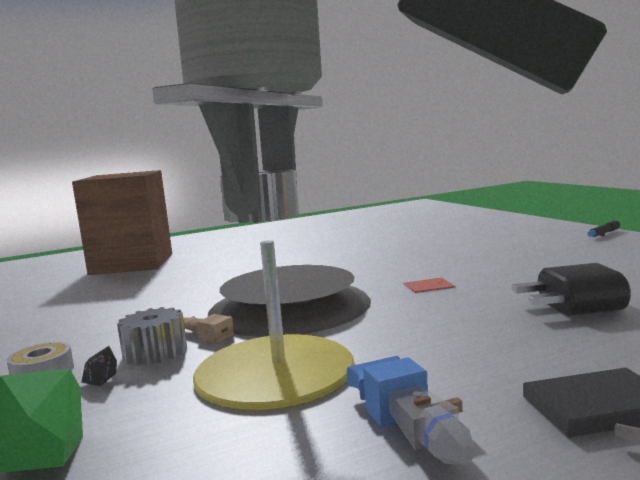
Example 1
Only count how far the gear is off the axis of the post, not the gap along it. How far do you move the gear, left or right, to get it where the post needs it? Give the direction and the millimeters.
1.3 mm right
